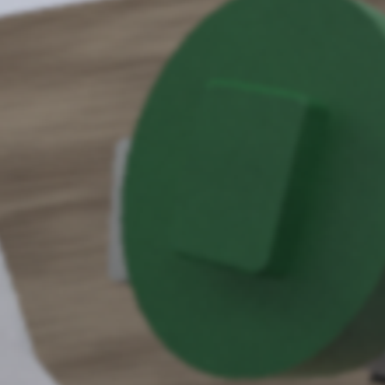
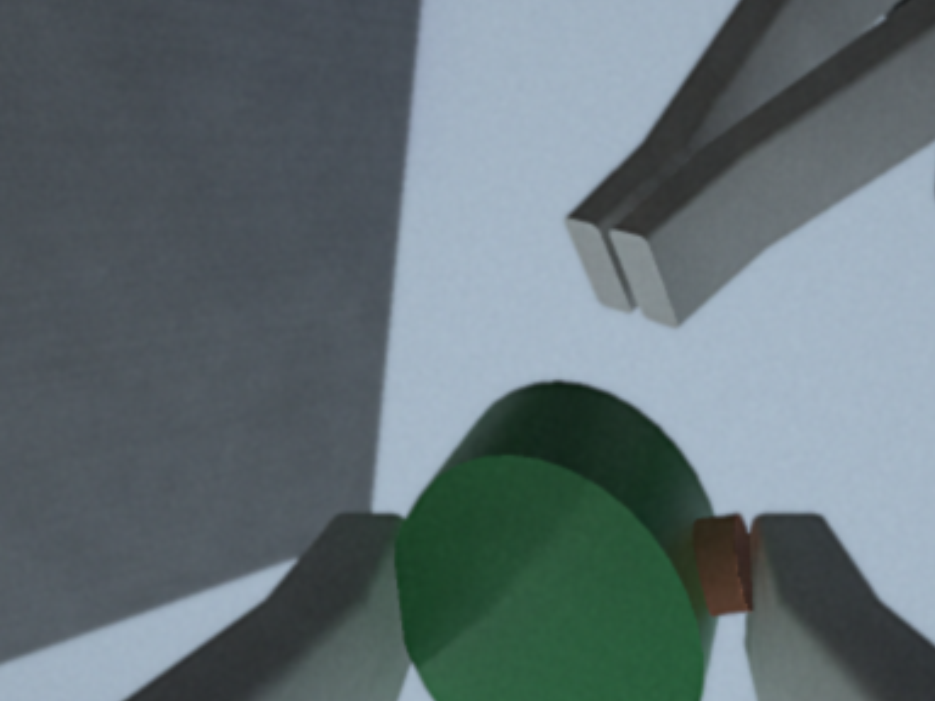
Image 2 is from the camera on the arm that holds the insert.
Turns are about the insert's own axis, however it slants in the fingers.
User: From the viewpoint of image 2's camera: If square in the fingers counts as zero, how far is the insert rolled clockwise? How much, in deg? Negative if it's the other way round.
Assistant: -15.6
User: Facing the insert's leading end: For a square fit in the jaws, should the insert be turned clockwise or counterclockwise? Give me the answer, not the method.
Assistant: counterclockwise
